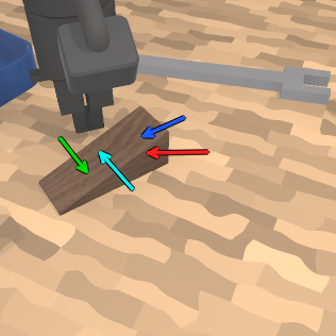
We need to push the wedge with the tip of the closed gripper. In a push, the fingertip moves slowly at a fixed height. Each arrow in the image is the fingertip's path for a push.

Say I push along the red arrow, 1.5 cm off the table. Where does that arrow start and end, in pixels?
From (207, 151) to (148, 153)

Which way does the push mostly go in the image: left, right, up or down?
left

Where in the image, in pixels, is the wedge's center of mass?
(118, 156)

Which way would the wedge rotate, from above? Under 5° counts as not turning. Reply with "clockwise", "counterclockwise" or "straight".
straight
